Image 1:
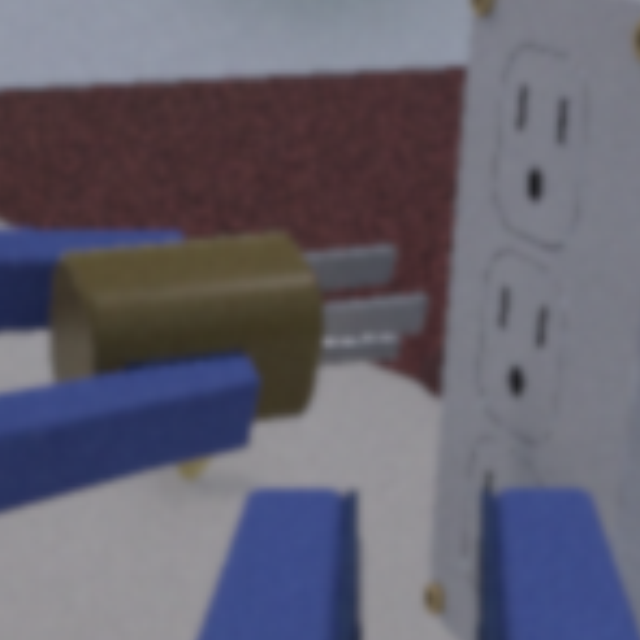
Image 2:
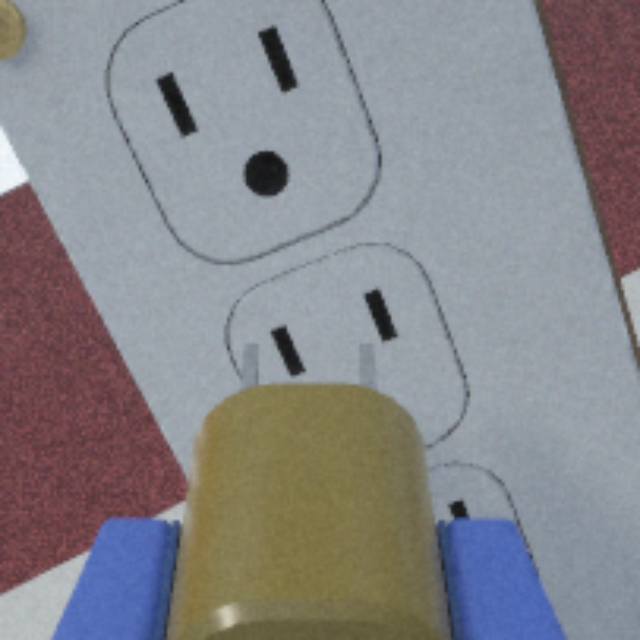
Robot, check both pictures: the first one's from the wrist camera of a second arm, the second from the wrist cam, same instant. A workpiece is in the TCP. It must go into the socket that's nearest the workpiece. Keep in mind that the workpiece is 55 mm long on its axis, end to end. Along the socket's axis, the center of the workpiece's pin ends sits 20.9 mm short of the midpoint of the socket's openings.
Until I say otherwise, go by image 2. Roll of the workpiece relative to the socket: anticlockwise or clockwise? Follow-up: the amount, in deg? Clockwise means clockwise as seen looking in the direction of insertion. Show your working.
Across its tip, its midline runs from [246, 408] to [371, 408]
Matched to the socket, that would run from [252, 429] to [367, 387]
So it's rolled about 23° clockwise
Answer: clockwise, 23 deg
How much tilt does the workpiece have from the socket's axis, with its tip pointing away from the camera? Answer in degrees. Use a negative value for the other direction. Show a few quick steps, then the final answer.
Tip at [308, 408]
30 mm back along its center line: [308, 560]
If it were straight, that would be at [305, 547]
The difference has a component of 13.4 px further from the camera
At about 8.9 px/mm, that's 13.4 / 8.9 = 1.5 mm
Its tail end leans asin(1.5 / 30) = 3° that way, so its tip points nearer to the camera
Answer: -3
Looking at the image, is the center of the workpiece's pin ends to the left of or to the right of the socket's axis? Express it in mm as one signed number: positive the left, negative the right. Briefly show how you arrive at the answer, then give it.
Tip at [308, 408], socket at [348, 368]
Gap along the axis ≈ 20.9 mm
Pushed straight in, it lands at [310, 336]
Its miss has a component of 37.9 px to the left
Scale that way ≈ 7.79 px/mm
Offset = 37.9 / 7.79 = 4.9 mm
Answer: 4.9
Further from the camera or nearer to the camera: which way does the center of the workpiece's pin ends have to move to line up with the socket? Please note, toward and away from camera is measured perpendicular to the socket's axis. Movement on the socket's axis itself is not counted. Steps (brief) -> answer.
Image 2: tip at [308, 408], socket at [348, 368]
Image 1: tip at [402, 314], socket at [519, 347]
Let g be the gap along the axis, d the offset away from image 2's camera, and s the offset to the right in image 2
s ≈ -4.9 mm
In image 2 it looks 4.3 mm out along the axis: 0.41 g + 0.91 d + 0.03 s = 4.3
In image 1 it looks 18.7 mm out along the axis: 0.87 g + 0.31 d - 0.38 s = 18.7
Solving: g = 21.0 mm, d = -4.6 mm
Answer: further
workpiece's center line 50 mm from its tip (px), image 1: [102, 347]
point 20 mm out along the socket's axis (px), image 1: [412, 354]
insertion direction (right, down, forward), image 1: [0.89, -0.13, 0.43]
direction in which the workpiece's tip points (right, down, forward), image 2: [0.00, -0.62, 0.78]
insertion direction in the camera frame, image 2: [0.01, -0.58, 0.81]
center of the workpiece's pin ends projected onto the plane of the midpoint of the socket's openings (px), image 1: [514, 307]
